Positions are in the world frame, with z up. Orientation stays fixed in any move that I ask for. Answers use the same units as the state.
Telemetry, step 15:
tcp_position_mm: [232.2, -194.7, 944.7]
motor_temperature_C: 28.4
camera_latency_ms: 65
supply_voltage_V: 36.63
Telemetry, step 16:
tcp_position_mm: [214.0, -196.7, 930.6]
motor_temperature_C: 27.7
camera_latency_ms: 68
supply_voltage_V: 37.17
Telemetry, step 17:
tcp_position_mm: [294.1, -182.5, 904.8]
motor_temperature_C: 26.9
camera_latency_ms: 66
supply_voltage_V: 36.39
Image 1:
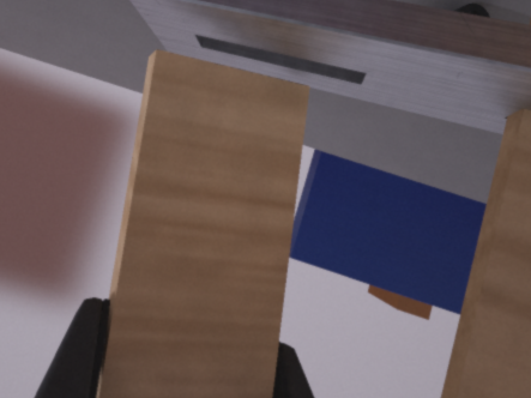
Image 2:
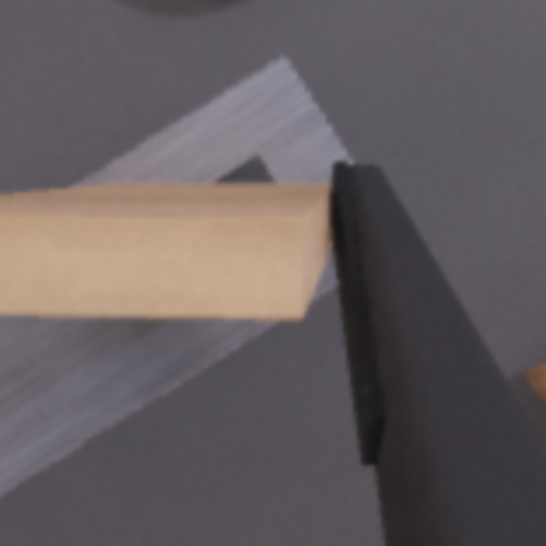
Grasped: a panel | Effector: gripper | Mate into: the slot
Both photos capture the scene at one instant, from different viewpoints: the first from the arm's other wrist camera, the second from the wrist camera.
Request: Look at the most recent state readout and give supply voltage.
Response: 36.39 V
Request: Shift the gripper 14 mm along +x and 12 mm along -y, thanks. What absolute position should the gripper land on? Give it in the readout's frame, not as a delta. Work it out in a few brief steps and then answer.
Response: Now at [294.1, -182.5, 904.8]
Move by [14.0, -12.0, 0.0]
x: 294.1 + 14.0 = 308.1
y: -182.5 - 12.0 = -194.5
z: 904.8 + 0.0 = 904.8
=> [308.1, -194.5, 904.8]
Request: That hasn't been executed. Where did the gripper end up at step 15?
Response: [232.2, -194.7, 944.7]
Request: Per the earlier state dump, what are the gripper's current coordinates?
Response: [294.1, -182.5, 904.8]
